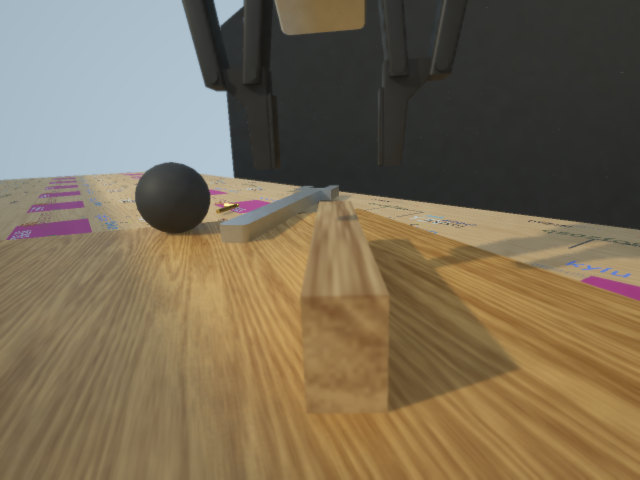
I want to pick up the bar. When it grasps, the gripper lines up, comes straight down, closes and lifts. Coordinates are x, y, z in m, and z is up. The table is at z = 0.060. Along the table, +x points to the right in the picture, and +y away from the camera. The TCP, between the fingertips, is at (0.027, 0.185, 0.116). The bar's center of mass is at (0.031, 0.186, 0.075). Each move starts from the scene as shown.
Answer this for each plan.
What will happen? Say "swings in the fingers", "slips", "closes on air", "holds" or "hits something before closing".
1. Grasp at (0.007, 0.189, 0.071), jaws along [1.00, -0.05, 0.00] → hits something before closing
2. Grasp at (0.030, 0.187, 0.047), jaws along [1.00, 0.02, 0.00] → hits something before closing
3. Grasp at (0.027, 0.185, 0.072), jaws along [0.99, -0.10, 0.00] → holds
